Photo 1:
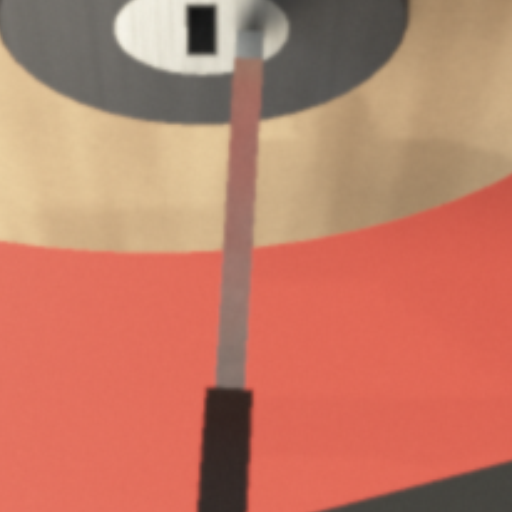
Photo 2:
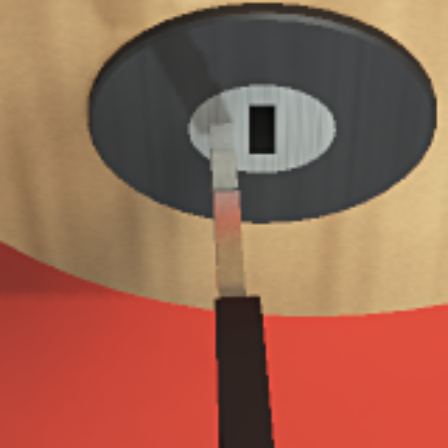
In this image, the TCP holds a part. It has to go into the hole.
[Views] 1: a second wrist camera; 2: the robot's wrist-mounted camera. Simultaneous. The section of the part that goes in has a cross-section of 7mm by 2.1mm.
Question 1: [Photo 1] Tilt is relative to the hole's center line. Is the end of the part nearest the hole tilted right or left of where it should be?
right
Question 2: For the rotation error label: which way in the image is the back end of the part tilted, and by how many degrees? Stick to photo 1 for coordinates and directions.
Left, 4°
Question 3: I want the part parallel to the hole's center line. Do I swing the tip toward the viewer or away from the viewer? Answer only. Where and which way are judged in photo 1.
Away
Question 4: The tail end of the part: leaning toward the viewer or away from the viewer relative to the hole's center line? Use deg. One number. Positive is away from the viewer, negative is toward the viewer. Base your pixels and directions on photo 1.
12
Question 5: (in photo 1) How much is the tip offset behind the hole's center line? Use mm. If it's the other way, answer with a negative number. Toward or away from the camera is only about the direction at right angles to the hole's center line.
0
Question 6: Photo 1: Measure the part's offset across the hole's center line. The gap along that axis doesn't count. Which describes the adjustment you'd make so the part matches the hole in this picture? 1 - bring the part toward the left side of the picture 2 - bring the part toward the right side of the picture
1
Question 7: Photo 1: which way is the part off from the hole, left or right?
right
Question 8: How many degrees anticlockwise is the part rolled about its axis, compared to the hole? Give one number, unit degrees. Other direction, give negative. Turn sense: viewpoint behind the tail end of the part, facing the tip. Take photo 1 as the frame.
0
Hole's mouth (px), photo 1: (201, 29)
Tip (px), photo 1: (250, 35)
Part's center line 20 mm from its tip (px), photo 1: (234, 301)
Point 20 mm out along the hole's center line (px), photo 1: (200, 278)
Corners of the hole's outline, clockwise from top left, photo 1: (185, 3), (217, 3), (217, 54), (186, 54)
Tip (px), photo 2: (221, 133)
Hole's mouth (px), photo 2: (262, 130)
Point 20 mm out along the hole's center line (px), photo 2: (263, 332)
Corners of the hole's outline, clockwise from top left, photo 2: (248, 105), (276, 105), (275, 154), (248, 154)
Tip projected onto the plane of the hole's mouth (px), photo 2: (221, 129)
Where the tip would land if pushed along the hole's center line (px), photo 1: (250, 30)
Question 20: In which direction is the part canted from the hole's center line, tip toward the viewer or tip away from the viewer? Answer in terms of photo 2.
Away
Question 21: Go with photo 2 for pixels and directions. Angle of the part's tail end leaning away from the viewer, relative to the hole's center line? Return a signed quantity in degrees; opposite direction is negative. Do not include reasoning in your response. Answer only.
-12
